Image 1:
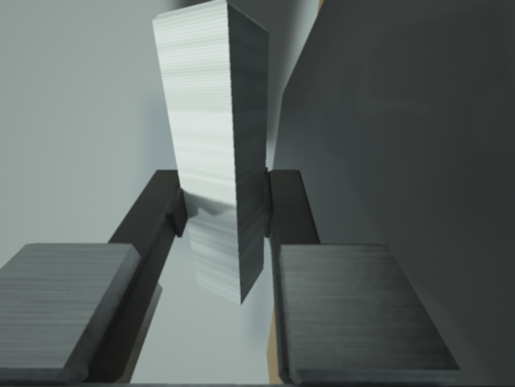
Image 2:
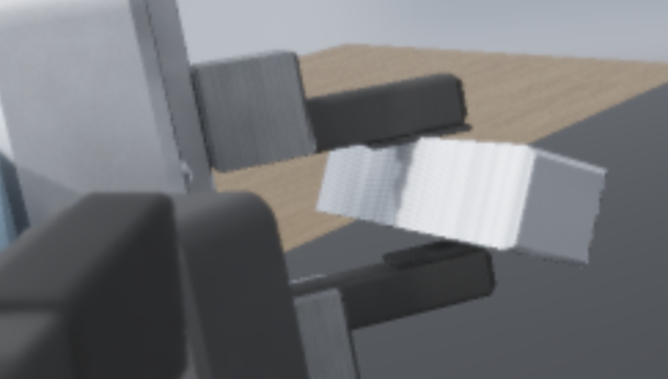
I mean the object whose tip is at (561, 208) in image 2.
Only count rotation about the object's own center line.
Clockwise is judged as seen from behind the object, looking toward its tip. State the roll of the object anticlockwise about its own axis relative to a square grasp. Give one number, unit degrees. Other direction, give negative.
26
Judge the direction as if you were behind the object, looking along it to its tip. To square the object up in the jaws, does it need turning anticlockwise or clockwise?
clockwise
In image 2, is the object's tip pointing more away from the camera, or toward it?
toward
